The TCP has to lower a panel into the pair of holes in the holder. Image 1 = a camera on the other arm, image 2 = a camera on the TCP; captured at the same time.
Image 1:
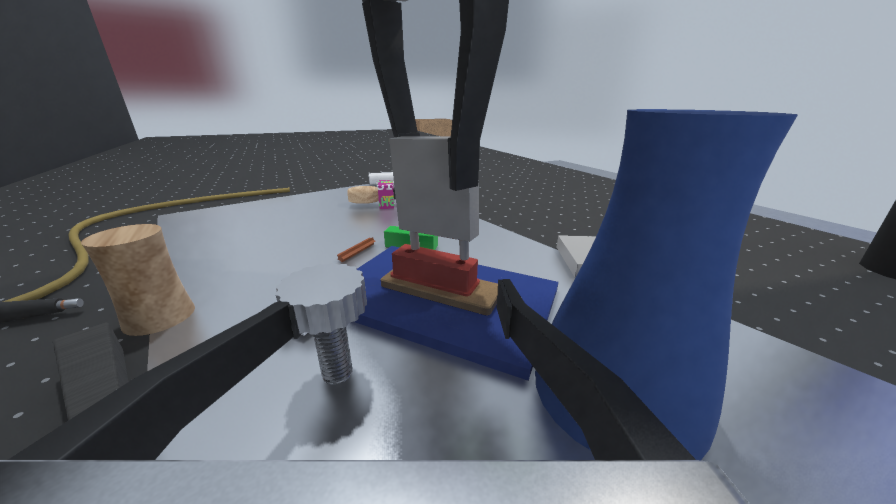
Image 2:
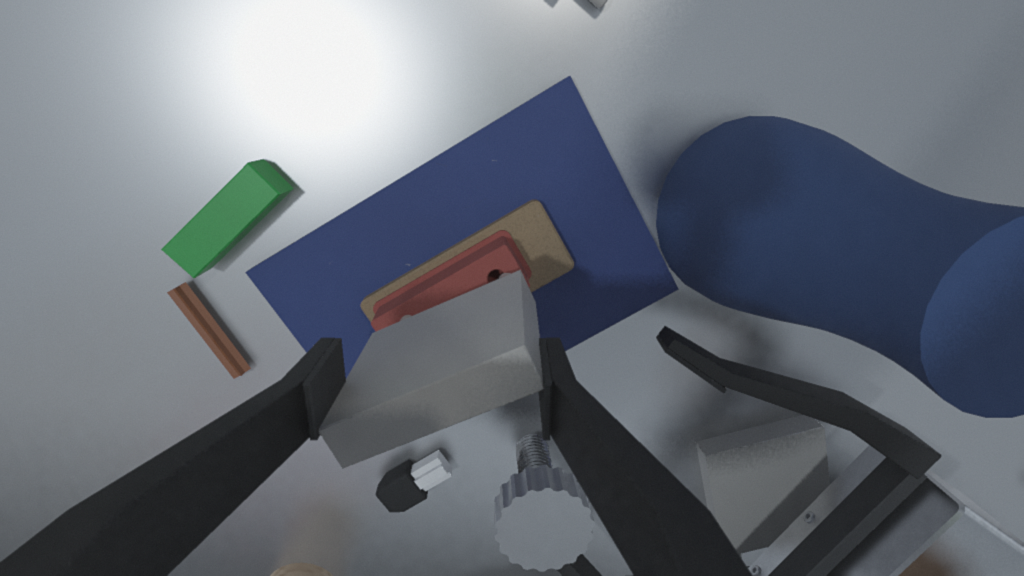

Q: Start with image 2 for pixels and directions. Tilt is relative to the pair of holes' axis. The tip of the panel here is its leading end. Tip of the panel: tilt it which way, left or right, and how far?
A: 3° to the left

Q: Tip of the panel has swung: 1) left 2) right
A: 2

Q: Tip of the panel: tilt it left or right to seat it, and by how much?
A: Left by 3°

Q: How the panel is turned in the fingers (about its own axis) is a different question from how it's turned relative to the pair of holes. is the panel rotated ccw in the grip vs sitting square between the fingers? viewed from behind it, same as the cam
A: yes

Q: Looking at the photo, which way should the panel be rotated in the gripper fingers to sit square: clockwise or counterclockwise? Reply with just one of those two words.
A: clockwise

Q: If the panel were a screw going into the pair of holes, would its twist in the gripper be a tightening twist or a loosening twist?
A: It would be a loosening twist of 24 degrees.

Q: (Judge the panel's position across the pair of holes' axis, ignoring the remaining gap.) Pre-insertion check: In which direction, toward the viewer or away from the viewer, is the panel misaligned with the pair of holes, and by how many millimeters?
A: Toward the viewer, 2.5 mm

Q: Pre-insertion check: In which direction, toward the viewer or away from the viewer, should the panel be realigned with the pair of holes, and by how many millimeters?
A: Away from the viewer, 2.5 mm

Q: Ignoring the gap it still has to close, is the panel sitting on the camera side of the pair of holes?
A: Yes

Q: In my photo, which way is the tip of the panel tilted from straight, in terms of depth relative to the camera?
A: Toward the camera

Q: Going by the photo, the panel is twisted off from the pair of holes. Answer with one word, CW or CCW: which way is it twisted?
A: CW

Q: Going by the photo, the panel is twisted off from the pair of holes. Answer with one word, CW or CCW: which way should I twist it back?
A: CCW

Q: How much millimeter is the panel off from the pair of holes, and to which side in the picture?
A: 2.5 mm to the right

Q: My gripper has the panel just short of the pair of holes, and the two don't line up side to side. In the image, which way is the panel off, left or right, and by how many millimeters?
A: Right, 2.5 mm
